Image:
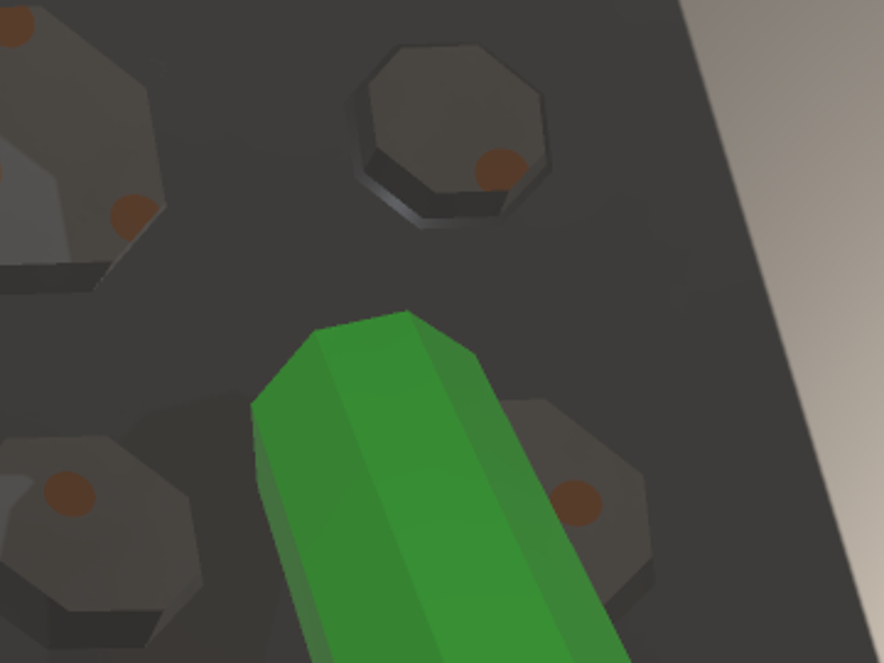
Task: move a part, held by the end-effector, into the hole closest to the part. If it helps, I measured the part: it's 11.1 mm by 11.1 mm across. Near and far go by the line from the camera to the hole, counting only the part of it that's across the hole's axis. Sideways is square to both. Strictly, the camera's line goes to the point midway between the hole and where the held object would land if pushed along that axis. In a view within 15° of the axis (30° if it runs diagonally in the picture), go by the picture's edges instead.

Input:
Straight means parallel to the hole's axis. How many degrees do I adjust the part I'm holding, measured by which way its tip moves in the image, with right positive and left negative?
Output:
25°
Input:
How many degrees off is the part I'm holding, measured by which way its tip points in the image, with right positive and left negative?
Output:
-25°
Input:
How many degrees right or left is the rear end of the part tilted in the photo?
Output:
25° right.
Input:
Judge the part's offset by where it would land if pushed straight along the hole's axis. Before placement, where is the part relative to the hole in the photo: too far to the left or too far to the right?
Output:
It's too far to the right.
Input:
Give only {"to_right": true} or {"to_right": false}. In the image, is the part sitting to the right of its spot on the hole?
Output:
{"to_right": true}
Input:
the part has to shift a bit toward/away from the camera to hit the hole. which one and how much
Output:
toward, 2.5 mm
